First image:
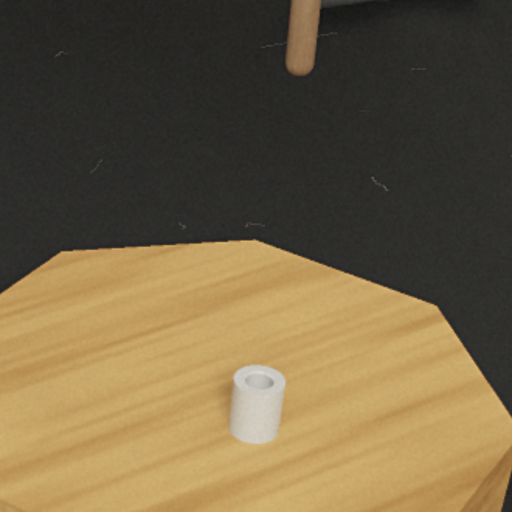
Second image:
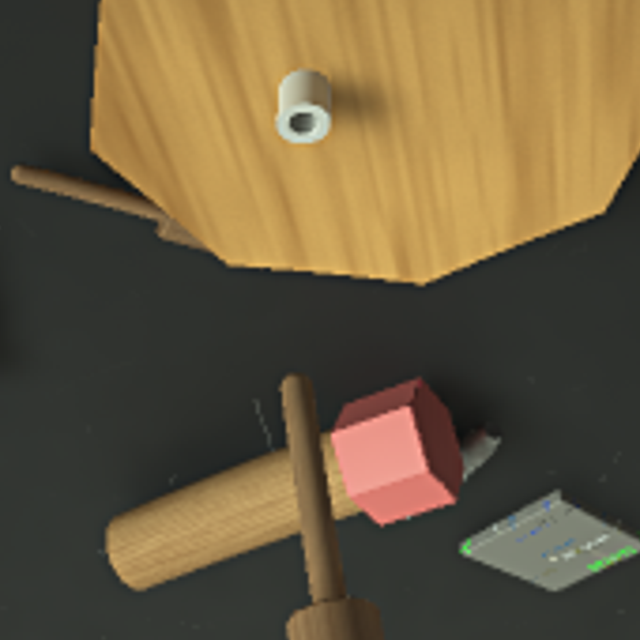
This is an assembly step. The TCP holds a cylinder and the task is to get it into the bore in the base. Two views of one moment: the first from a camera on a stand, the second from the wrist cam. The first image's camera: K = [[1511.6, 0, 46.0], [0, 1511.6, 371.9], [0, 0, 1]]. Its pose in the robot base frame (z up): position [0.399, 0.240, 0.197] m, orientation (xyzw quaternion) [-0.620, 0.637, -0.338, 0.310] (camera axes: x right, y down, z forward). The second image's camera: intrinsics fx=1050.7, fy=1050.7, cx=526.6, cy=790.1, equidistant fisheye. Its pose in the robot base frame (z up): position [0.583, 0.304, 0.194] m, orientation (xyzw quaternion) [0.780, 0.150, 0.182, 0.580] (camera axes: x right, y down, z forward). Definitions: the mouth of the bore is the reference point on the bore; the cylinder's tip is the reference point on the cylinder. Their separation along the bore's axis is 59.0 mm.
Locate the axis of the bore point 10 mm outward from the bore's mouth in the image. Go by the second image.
[302, 158]

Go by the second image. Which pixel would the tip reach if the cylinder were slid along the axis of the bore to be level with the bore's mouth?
[300, 121]

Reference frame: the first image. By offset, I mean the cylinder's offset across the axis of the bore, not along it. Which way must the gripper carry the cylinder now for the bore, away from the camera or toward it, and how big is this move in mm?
Away from the camera, 1 mm.

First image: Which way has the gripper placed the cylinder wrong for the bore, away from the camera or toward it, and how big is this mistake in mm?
Toward the camera, 1 mm.

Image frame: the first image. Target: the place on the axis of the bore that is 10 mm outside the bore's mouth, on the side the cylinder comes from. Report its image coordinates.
[265, 333]

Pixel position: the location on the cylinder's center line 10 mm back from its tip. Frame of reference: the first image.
[304, 12]

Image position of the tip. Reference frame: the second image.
[295, 376]

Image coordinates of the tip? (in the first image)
[298, 75]

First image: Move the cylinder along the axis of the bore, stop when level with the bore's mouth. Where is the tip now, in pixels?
[258, 382]

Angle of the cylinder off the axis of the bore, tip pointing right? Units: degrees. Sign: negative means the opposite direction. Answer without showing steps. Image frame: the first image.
1.5

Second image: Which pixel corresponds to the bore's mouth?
[303, 124]

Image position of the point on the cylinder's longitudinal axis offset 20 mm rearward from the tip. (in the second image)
[313, 495]

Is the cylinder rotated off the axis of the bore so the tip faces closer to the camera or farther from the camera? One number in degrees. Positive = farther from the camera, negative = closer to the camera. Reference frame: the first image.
-6.6

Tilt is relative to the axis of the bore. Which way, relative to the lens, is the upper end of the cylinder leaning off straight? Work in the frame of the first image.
Away from the lens

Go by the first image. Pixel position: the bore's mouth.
[259, 380]
